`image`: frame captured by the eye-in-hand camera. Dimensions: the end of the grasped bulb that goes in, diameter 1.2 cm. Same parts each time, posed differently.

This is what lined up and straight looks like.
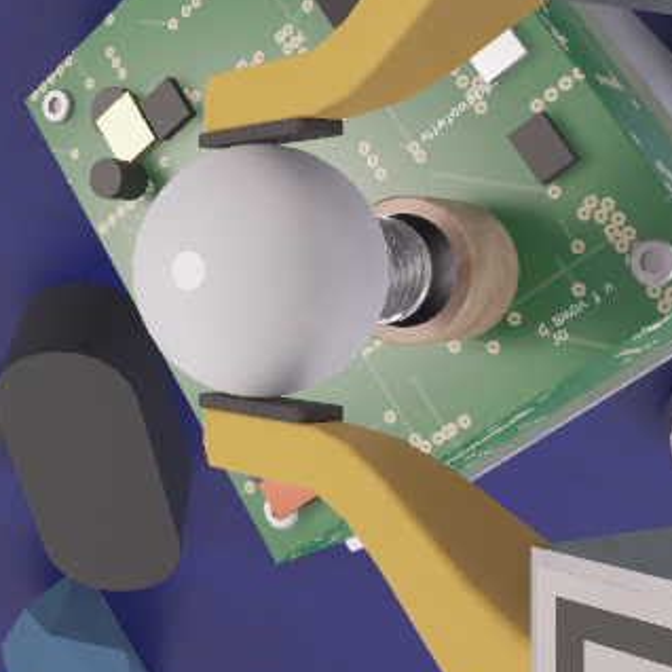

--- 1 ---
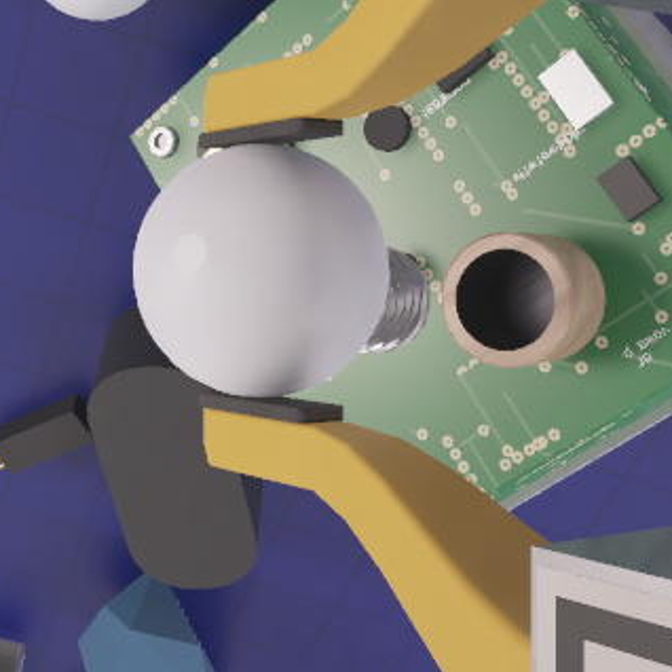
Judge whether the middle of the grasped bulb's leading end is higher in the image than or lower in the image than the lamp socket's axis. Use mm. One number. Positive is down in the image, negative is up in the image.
0

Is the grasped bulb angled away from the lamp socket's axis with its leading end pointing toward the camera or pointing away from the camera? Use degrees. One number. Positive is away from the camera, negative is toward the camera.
1
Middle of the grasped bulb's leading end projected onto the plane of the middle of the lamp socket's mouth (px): (479,297)

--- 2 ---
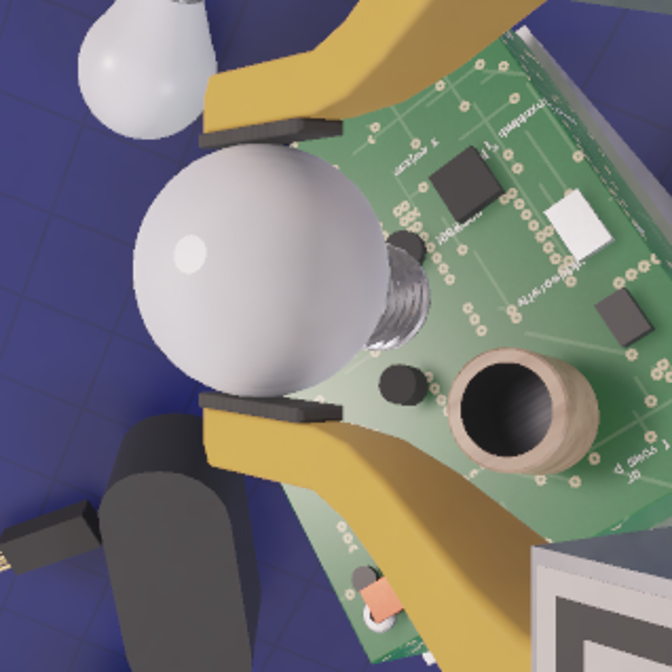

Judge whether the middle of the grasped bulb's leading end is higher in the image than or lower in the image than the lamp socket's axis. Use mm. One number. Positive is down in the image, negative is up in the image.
-10

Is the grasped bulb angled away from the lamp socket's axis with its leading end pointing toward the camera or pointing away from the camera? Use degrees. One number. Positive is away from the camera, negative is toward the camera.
0
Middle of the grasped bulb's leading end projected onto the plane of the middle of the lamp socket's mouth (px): (520,339)

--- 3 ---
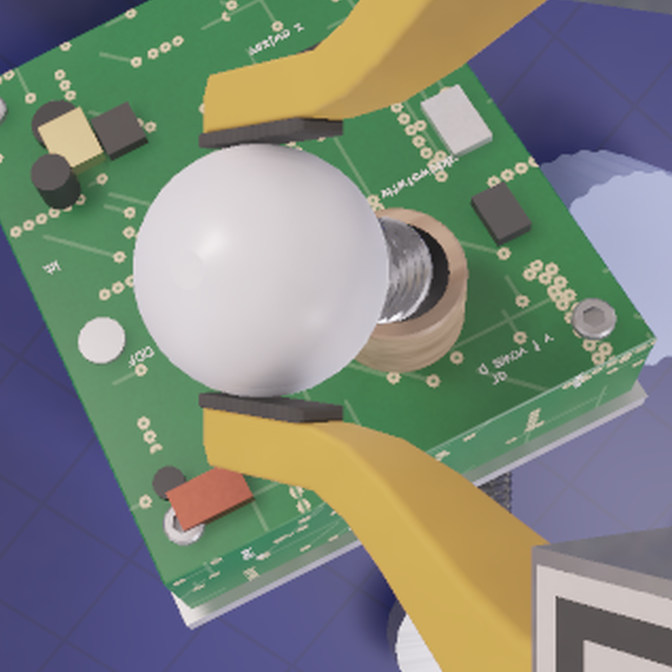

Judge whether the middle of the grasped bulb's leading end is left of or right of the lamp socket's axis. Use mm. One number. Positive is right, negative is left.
-1

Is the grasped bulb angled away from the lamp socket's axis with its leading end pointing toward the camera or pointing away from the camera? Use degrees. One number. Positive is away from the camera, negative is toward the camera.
21
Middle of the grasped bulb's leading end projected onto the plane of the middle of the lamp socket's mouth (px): (386,309)

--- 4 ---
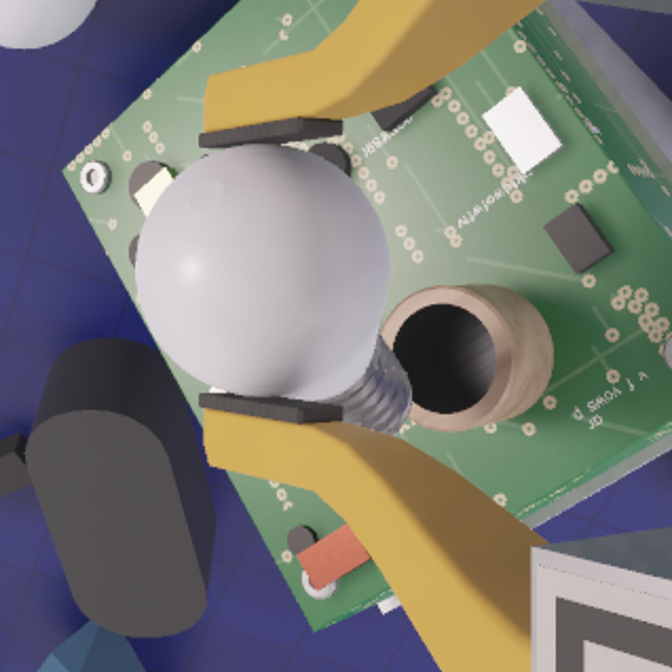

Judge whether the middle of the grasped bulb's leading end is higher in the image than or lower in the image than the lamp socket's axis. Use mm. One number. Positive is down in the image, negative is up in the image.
4

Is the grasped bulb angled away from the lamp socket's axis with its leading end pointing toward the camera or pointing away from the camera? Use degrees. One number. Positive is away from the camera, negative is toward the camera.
9
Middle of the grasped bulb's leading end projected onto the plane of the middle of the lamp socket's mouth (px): (423,394)

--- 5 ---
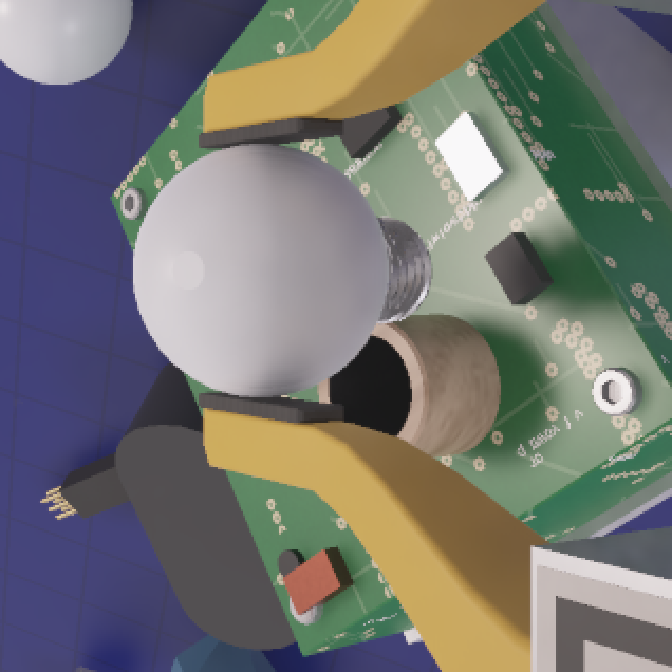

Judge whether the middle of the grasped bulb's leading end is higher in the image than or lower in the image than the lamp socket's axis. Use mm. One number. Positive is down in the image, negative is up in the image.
-13

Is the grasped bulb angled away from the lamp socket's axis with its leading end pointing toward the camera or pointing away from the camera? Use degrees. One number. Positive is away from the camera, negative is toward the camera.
16
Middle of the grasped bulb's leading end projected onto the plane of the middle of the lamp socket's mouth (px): (408,270)

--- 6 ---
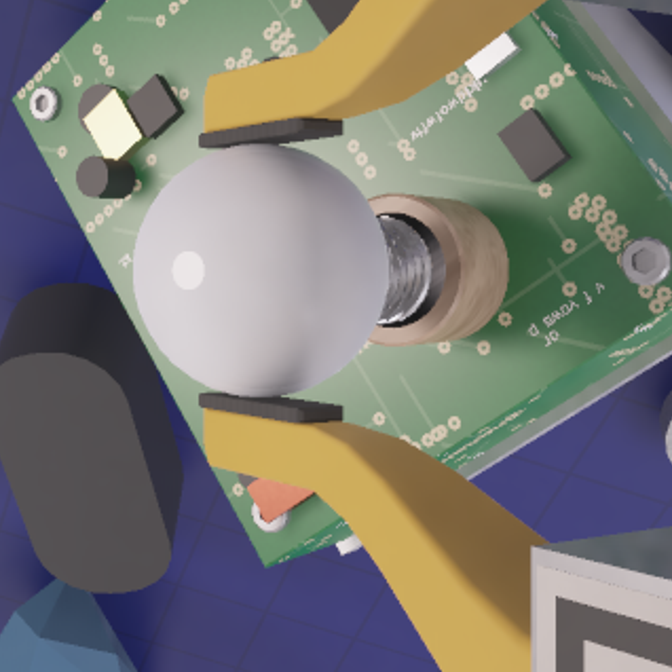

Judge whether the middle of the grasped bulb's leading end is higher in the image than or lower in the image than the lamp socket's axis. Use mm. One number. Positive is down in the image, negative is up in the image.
0

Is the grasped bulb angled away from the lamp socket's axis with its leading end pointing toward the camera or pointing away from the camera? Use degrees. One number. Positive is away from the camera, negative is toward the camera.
0
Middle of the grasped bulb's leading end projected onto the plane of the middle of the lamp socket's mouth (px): (391,270)

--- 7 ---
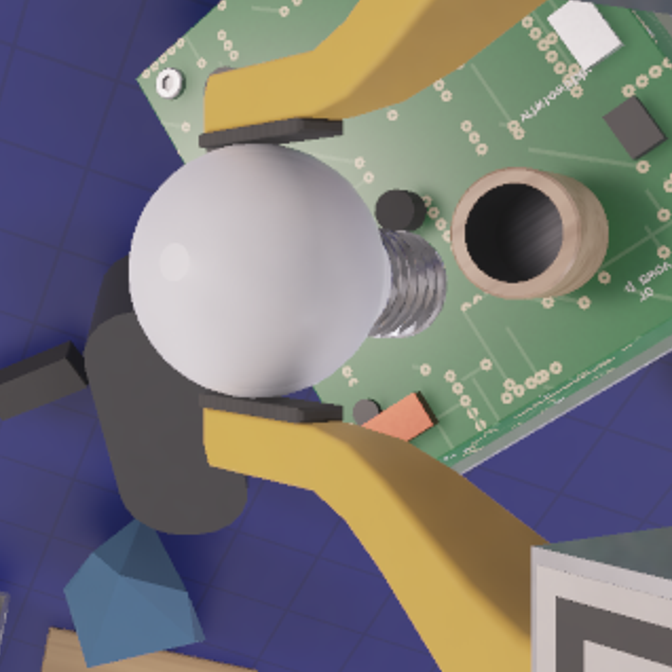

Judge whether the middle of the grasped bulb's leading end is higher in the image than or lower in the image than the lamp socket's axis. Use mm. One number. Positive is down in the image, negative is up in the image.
6

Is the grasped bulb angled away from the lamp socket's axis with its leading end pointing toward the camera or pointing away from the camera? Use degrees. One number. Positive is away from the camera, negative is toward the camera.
-7
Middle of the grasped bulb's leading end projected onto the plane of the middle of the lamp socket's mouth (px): (503,282)
